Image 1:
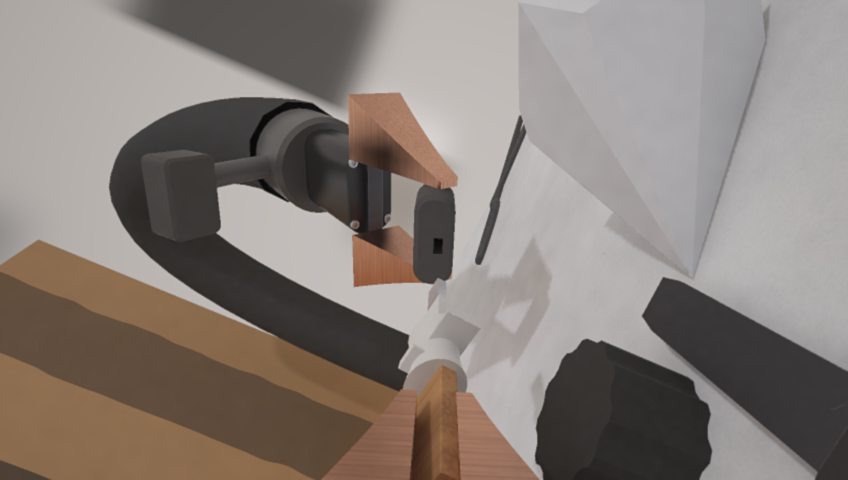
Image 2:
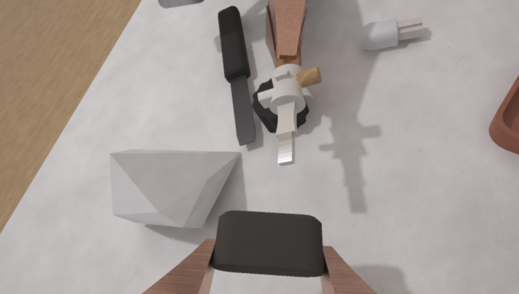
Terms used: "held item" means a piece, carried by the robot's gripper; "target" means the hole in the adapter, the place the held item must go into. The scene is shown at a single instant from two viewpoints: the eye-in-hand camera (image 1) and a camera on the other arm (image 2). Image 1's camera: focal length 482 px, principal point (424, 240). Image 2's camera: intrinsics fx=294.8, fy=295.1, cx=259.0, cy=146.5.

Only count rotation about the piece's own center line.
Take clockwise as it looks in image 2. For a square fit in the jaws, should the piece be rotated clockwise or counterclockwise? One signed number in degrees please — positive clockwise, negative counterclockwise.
+28
